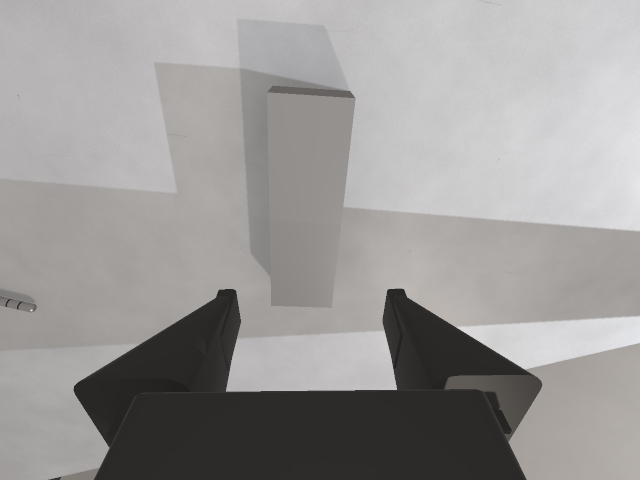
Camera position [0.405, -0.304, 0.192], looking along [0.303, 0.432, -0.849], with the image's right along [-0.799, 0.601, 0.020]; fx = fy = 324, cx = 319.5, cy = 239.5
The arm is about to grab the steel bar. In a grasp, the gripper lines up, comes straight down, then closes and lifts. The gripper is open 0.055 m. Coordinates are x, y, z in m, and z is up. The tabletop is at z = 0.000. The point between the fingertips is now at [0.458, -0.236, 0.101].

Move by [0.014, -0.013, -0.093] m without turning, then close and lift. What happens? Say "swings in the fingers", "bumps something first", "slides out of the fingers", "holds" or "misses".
bumps something first

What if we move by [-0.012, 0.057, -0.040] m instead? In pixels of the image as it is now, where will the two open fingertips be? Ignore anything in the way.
[343, 305] and [442, 304]

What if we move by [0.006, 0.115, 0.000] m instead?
[383, 436] and [485, 435]

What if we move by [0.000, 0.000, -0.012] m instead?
[244, 285] and [378, 284]

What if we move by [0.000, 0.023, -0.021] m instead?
[283, 303] and [401, 303]

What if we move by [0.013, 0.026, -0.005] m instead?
[263, 345] and [388, 345]

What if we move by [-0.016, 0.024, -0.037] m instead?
[311, 267] and [422, 266]

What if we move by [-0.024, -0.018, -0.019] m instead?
[261, 215] and [405, 216]

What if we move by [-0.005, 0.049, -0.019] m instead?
[325, 332] and [437, 332]
